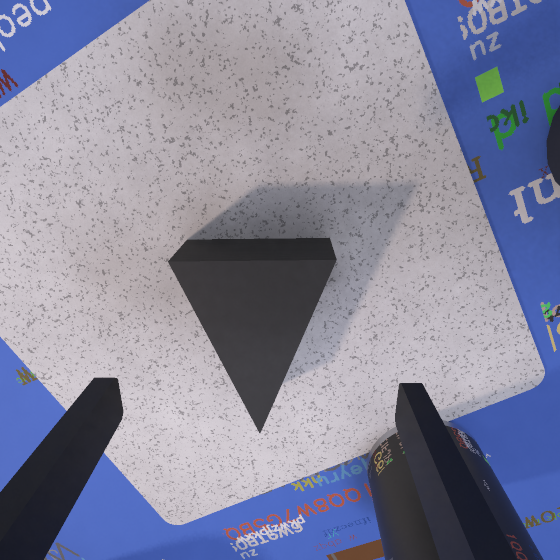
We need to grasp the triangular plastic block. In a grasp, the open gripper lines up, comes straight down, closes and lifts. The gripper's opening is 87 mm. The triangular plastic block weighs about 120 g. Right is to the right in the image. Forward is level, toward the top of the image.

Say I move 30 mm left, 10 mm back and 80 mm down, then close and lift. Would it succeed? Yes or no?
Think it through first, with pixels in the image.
Open fingertips: [126, 312] and [297, 314]
Their height above the table: 23 mm
Way in: a finger hits the triangular plastic block at [301, 338].
Answer: No

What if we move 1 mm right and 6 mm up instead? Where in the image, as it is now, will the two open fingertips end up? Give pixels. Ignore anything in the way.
[115, 408] and [404, 414]

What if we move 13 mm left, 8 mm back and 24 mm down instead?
[115, 372] and [345, 376]

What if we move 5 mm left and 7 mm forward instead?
[101, 377] and [382, 382]

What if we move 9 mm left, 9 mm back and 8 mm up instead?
[85, 435] and [369, 441]

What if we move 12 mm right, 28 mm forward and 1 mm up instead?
[146, 317] and [450, 322]

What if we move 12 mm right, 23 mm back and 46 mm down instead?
[195, 374] and [394, 378]

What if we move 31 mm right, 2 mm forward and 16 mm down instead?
[226, 363] and [478, 367]
